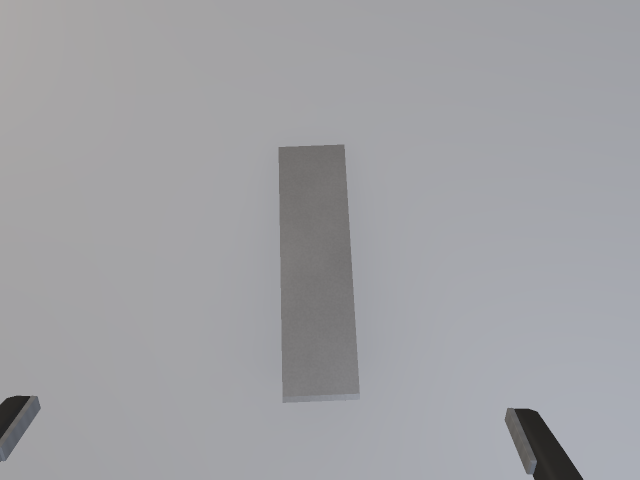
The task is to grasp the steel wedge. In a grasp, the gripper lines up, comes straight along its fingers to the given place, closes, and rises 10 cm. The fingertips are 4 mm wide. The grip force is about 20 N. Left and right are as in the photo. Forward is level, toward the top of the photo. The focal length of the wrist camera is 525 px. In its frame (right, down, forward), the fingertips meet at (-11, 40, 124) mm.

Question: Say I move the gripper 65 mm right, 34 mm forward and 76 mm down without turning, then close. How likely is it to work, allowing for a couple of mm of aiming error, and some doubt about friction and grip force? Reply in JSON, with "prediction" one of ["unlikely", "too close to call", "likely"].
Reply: {"prediction": "unlikely"}

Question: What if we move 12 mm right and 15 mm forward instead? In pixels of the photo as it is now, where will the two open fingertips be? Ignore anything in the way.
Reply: (93, 338) and (555, 350)

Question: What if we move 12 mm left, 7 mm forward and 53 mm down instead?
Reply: (89, 344) and (415, 352)

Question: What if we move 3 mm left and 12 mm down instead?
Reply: (52, 390) and (477, 401)

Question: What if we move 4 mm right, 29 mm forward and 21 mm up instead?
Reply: (8, 277) and (558, 291)
